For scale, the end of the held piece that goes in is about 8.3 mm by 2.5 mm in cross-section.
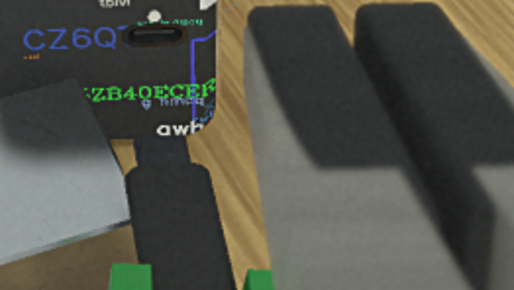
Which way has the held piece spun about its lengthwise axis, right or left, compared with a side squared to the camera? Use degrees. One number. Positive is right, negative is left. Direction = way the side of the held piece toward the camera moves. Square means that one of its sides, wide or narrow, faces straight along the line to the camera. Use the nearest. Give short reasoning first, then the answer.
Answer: Across its tip, its midline runs from (132,141) to (185,139)
Square to the camera, that would run from (132,145) to (185,134)
So it's rolled about 14° right
Final answer: 14

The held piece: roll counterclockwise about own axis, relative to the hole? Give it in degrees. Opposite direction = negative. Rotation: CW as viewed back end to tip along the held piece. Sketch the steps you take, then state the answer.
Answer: Across its tip, its midline runs from (132,141) to (185,139)
Matched to the hole, that would run from (132,143) to (185,136)
So it's rolled about 8° clockwise
Final answer: -8

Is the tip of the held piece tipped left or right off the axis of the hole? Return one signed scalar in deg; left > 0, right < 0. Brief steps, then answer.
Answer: Tip at (159,140)
20 mm back along its center line: (180,243)
If it were straight, that would be at (163,245)
The difference has a component of 17.1 px right
At about 7.05 px/mm, that's 17.1 / 7.05 = 2.4 mm
Its back end leans asin(2.4 / 20) = 7° that way, so its tip points left
Final answer: 7

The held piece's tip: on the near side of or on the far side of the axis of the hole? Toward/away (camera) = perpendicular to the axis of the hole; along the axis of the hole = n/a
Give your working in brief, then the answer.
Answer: Tip at (159,140), hole at (154,35)
Gap along the axis ≈ 22.1 mm
Pushed straight in, it lands at (155,39)
Its miss has a component of 4.3 px to the far side
Scale that way ≈ 4.38 px/mm
Offset = 4.3 / 4.38 = 1.0 mm
Final answer: far side
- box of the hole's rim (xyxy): [127, 27, 182, 42]
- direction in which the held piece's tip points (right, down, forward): [-0.13, -0.70, 0.70]
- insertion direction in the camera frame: [-0.01, -0.72, 0.70]
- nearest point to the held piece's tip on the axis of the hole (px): (158,136)
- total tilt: 7 degrees
